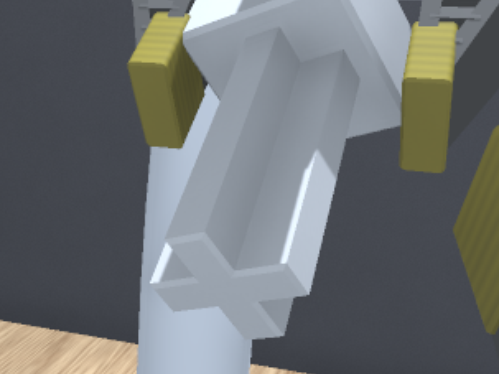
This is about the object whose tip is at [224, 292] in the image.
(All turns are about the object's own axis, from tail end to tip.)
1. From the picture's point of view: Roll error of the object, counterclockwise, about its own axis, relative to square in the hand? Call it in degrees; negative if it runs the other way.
24
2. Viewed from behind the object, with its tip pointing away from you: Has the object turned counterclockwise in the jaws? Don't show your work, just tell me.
no
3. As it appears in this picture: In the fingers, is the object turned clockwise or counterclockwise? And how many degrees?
counterclockwise, 24 degrees
